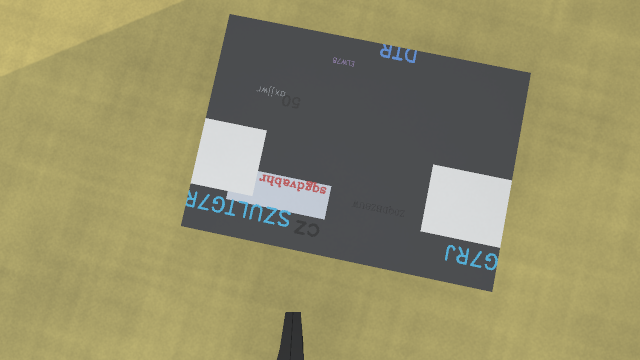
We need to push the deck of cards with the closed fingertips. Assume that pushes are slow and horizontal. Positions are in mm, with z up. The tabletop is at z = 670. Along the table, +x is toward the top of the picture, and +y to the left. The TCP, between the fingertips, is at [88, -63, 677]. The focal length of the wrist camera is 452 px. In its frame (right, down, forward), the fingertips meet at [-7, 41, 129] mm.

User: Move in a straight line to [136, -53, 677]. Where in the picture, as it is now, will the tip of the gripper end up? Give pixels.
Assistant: [263, 159]

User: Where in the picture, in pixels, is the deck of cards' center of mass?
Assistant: [355, 153]

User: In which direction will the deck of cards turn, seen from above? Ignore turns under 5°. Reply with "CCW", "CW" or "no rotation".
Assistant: CW
